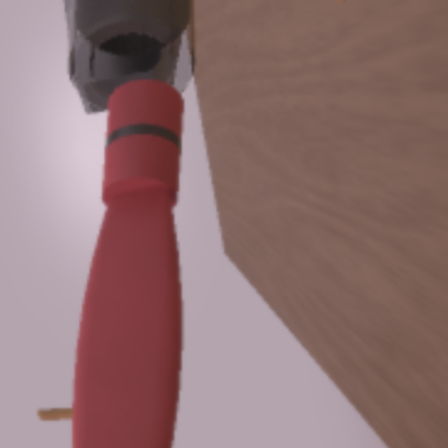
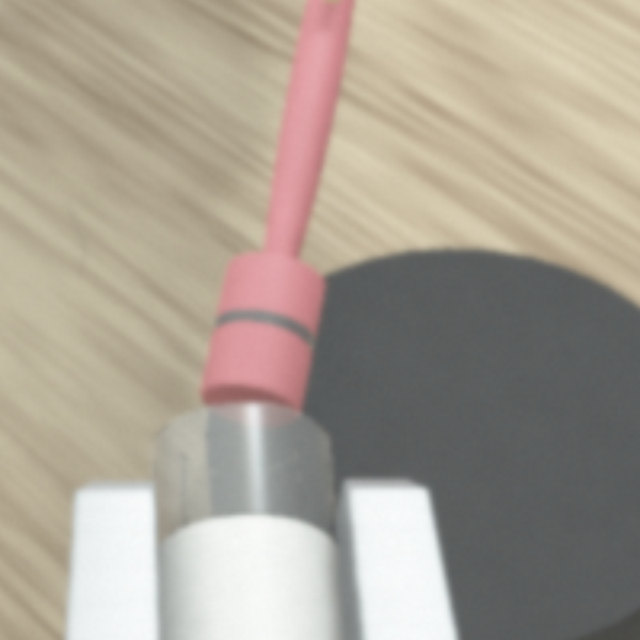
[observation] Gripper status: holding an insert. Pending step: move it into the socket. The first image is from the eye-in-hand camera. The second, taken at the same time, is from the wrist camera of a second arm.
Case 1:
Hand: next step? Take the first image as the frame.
Swing the insert's tail end 3 degrees right and 14 degrees toward the camera, pivoting on its tip. Move the insert 1 mm left and 1 mm toward the camera. Then slide it straight in.
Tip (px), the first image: [146, 100]
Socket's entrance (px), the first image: [131, 68]
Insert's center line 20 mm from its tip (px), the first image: [132, 293]
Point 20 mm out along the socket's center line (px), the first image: [128, 227]
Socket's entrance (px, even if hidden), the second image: [239, 443]
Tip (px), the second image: [248, 405]
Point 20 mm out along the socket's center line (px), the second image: [227, 203]
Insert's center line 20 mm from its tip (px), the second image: [299, 162]
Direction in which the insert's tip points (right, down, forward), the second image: [-0.23, 0.88, -0.42]
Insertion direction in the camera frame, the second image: [-0.01, 0.85, -0.53]
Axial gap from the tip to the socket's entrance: 4 mm
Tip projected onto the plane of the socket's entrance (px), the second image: [251, 452]
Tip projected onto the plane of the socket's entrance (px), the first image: [146, 72]

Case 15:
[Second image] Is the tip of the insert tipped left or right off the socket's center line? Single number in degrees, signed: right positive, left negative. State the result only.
-13

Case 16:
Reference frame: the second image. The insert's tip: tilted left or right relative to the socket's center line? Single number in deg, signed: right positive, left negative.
-13
